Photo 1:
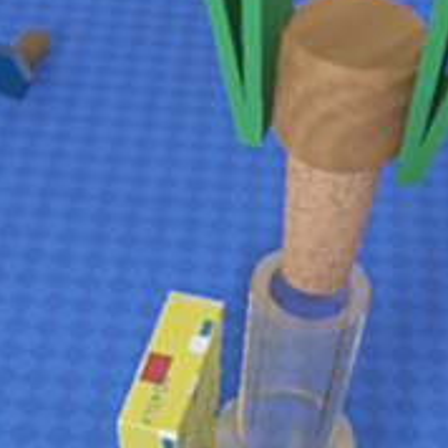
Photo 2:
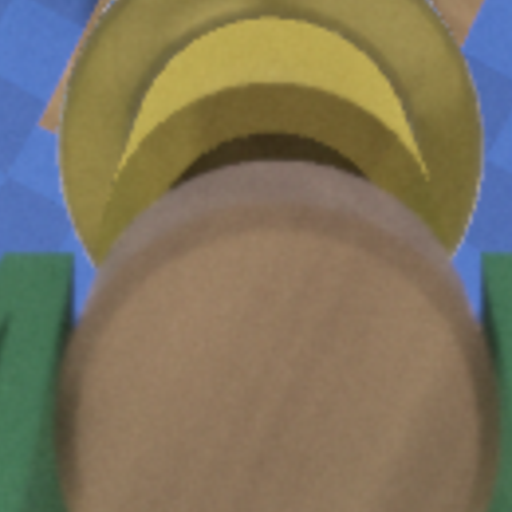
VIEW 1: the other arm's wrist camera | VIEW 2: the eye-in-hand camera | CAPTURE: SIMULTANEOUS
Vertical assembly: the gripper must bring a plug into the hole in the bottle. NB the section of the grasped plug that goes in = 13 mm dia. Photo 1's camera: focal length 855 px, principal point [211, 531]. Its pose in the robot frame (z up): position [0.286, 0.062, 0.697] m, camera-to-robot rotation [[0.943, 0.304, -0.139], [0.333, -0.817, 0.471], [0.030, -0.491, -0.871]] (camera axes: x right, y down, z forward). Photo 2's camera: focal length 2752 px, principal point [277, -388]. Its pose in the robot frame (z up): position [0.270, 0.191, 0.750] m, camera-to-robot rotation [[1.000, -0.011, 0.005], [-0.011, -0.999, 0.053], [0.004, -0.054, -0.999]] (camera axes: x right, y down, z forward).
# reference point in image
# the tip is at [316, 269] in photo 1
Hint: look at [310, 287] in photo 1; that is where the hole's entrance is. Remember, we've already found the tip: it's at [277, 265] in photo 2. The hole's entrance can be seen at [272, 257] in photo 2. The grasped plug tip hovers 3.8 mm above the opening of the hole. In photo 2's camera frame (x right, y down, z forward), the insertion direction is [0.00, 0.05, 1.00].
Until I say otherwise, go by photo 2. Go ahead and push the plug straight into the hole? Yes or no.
Yes. It's lined up and straight, so push it straight in.
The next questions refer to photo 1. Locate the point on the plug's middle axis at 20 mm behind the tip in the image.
[335, 156]
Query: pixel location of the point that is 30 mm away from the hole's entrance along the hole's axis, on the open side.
[340, 116]
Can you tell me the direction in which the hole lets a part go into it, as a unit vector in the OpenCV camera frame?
[-0.03, 0.49, 0.87]
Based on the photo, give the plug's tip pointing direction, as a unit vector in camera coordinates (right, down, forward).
[-0.03, 0.49, 0.87]
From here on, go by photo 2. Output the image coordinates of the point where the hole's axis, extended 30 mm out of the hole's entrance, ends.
[273, 380]
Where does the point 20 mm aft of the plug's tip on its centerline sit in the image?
[277, 343]
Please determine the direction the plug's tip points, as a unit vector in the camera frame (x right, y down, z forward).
[0.00, 0.06, 1.00]
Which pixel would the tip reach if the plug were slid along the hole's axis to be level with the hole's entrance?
[277, 252]
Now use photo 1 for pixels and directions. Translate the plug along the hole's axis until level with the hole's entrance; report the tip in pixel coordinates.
[312, 287]
